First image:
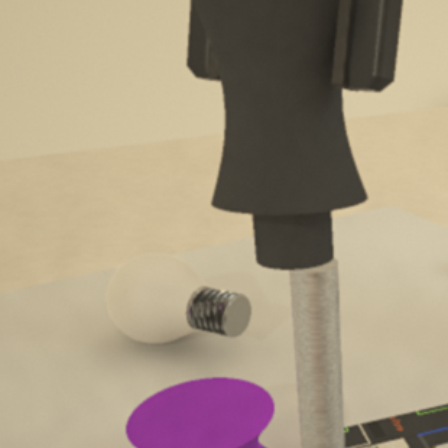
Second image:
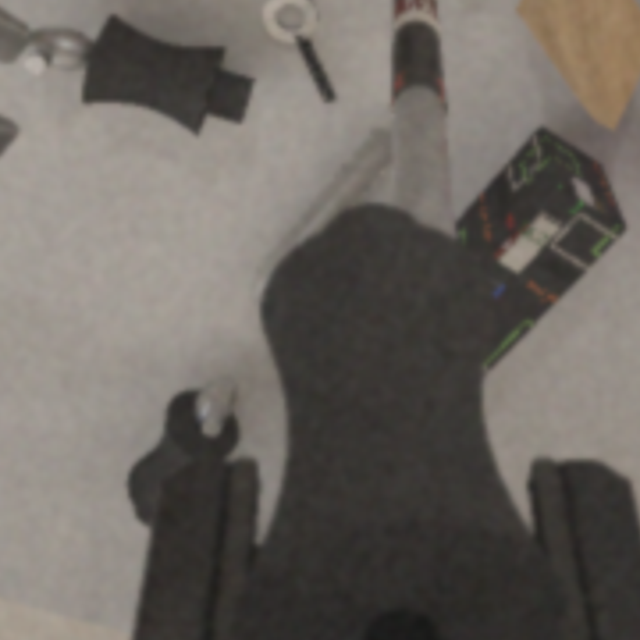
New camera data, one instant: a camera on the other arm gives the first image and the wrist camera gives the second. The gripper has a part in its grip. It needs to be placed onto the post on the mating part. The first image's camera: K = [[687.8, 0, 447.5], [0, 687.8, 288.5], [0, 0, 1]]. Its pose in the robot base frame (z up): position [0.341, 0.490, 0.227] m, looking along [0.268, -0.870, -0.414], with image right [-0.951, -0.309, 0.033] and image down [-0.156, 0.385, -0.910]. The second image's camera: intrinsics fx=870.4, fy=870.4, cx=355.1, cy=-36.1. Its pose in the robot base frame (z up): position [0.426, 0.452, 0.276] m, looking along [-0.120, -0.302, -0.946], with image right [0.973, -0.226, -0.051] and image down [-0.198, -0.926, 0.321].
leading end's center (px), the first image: (295, 259)
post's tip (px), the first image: (313, 263)
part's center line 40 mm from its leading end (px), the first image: (280, 42)
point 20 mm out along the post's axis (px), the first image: (308, 174)
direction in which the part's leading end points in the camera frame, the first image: [0.00, 0.95, 0.31]
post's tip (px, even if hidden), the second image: (425, 294)
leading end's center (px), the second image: (372, 245)
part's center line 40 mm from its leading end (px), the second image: (394, 538)
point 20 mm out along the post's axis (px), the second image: (429, 400)
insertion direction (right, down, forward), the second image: [0.05, -0.32, 0.95]
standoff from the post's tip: 0.0071 m
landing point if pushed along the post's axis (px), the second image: (373, 214)
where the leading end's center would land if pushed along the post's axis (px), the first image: (297, 292)
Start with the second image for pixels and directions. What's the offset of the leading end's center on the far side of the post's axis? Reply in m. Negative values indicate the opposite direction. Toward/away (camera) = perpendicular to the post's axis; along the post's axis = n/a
-0.0137
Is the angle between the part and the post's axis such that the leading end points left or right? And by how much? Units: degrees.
left, 5°
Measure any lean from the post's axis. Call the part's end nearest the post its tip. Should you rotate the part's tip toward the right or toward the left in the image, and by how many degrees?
Toward the right, 5°
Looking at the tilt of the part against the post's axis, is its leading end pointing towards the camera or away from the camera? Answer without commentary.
towards
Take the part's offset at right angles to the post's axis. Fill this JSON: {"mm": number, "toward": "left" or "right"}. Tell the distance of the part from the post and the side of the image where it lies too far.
{"mm": 7.6, "toward": "left"}
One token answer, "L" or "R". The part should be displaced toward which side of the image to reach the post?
R
